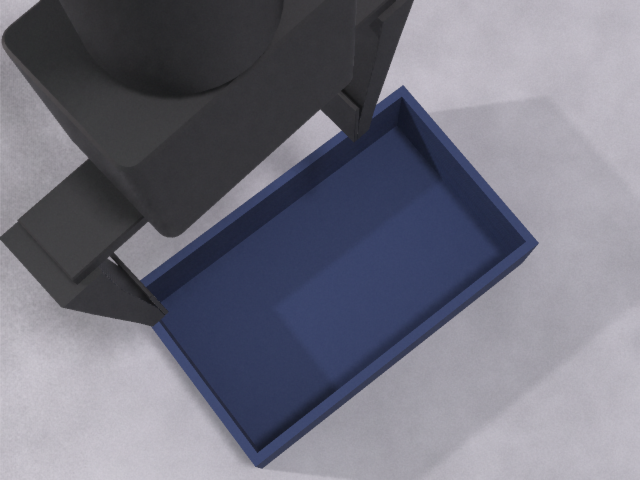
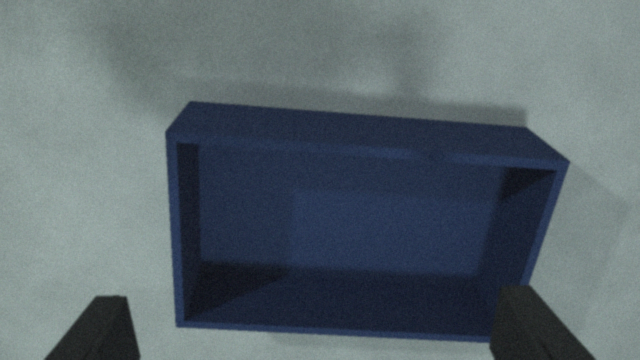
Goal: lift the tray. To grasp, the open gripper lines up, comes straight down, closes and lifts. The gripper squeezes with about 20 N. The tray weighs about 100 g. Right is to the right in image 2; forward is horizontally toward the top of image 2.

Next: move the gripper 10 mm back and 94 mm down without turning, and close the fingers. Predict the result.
A finger hits the tray on the way in.

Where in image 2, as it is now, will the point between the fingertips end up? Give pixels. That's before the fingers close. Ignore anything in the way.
(311, 193)

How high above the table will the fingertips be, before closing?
20 mm

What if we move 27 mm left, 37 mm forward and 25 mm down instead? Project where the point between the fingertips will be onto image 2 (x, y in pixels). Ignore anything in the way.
(213, 153)

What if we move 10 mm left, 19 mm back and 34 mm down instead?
(284, 297)

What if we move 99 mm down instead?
(312, 166)

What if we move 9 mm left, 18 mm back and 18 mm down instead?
(284, 325)
